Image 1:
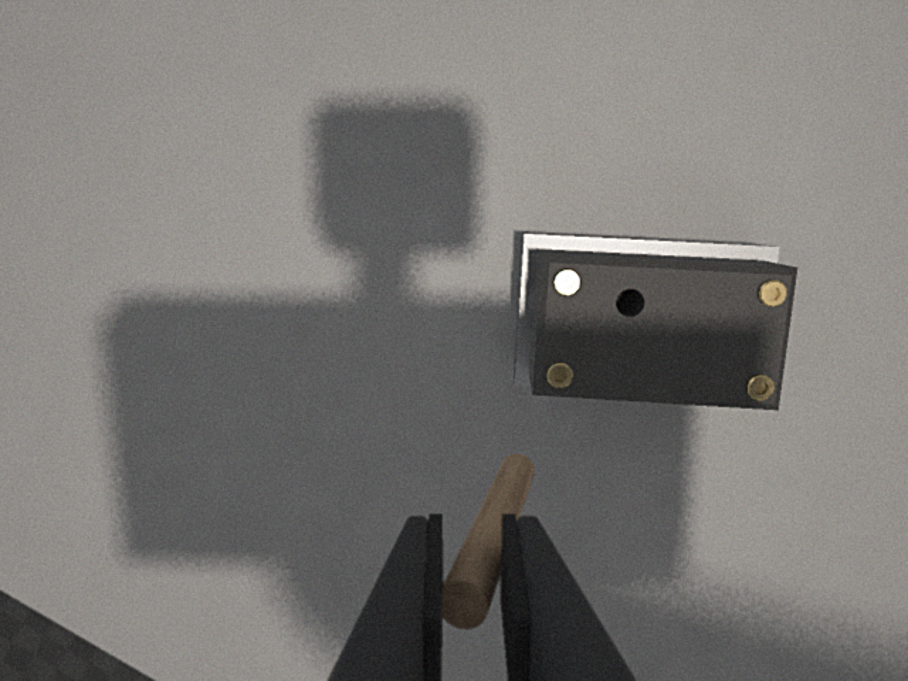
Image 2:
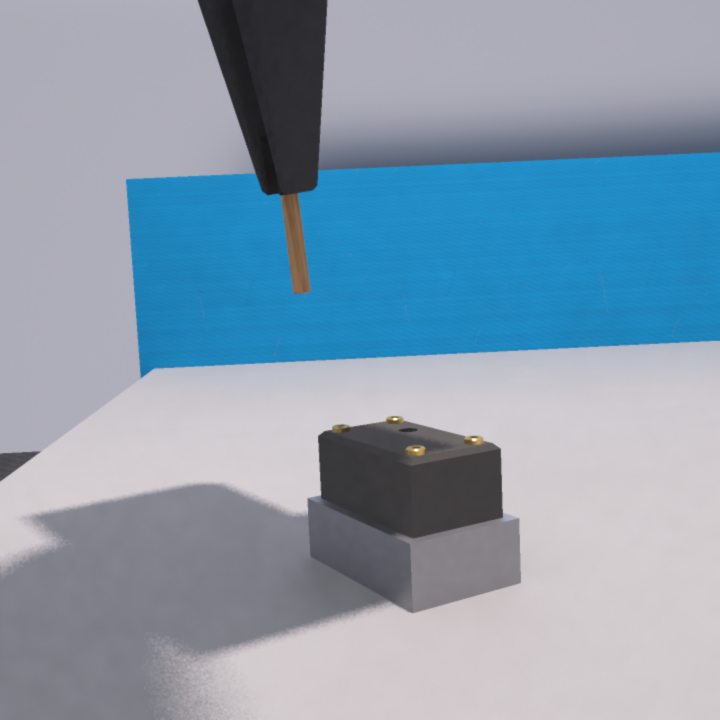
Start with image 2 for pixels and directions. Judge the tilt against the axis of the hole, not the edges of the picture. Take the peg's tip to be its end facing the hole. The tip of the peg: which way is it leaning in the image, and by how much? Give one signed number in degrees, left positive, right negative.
-5°

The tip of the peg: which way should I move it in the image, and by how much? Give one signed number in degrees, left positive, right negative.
5°

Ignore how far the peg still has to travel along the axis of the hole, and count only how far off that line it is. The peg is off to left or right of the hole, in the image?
Left

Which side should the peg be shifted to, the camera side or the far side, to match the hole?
The camera side, 9.1 mm.

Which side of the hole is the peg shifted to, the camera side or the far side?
The far side, 9.1 mm.

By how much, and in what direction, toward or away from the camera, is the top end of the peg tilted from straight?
8° away from the camera

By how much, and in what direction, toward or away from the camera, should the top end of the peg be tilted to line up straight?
8° toward the camera
